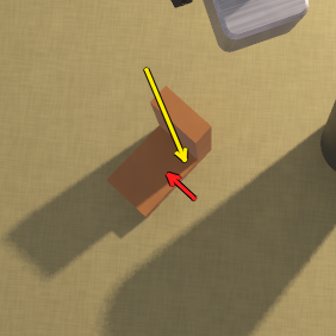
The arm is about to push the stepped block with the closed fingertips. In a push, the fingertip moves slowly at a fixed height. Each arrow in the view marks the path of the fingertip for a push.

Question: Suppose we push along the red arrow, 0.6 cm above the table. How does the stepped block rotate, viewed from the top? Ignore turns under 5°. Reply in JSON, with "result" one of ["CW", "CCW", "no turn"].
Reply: {"result": "CW"}
